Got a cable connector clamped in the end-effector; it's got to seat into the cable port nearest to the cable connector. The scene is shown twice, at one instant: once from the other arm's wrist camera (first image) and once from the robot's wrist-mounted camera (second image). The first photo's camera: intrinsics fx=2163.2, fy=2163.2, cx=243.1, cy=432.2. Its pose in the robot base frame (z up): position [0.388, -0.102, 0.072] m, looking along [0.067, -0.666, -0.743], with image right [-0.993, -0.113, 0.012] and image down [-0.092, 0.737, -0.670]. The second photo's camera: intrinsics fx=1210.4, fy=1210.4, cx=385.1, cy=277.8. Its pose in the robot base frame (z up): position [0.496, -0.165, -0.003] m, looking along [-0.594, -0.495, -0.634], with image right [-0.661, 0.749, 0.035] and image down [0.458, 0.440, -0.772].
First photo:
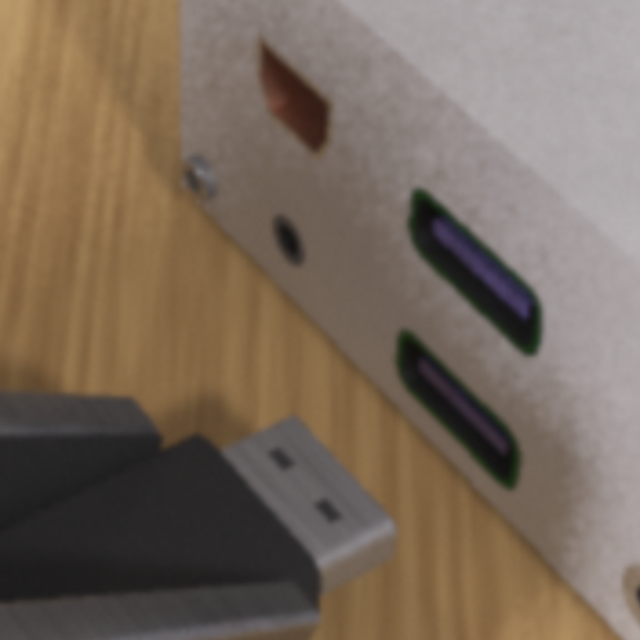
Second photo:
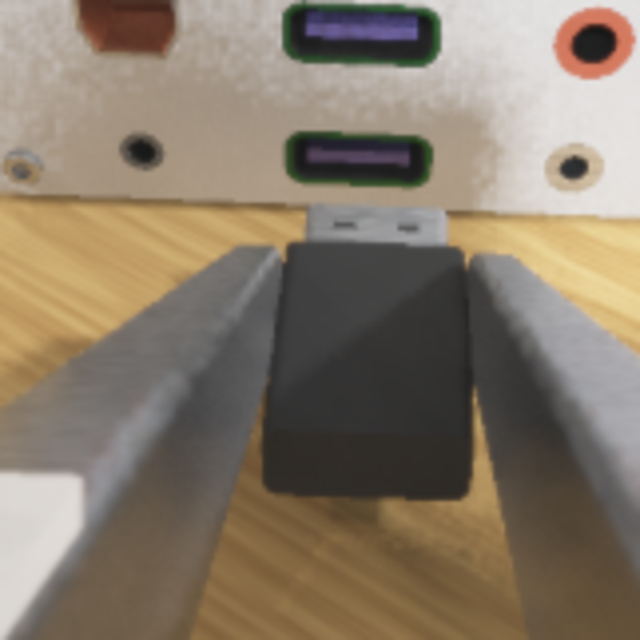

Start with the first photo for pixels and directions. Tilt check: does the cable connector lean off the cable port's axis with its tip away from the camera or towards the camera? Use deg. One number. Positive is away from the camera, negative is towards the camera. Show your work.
If it were straight, the cable connector would be seen about 66° from end-on
It's seen about 66° from end-on
Its back end leans 66 - 66 = 0°
Final answer: 0

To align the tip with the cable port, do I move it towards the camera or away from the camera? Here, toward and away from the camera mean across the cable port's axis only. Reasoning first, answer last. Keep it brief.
The first photo: tip at (342, 485), cable port at (456, 408)
The second photo: tip at (376, 224), cable port at (358, 159)
Let g be the gap along the axis, d the offset away from the first photo's camera, and s the offset downward in the first photo
s ≈ 1.8 mm
In the first photo it looks 14.7 mm out along the axis: 0.88 g + 0.47 d = 14.7
In the second photo it looks 3.1 mm across the axis (right is positive): -0.54 d + 0.84 s = 3.1
Solving: g = 18.3 mm, d = -2.9 mm
Final answer: away

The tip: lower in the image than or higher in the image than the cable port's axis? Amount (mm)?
lower, 1.8 mm

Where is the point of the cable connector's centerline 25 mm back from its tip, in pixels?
(146, 585)

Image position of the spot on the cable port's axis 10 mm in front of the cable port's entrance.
(384, 445)

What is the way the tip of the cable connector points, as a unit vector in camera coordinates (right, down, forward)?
[0.83, -0.41, 0.38]

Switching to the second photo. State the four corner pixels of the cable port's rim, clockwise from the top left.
(291, 136), (426, 141), (423, 182), (292, 177)

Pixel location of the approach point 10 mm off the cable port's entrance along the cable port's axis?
(356, 198)

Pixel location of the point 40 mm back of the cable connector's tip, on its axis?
(368, 431)

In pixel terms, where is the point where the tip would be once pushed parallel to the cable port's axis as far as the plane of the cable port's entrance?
(379, 152)

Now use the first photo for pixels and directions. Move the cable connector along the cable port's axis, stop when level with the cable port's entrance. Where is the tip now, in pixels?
(474, 417)

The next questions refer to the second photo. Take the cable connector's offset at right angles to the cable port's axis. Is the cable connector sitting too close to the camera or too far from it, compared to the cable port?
Too close
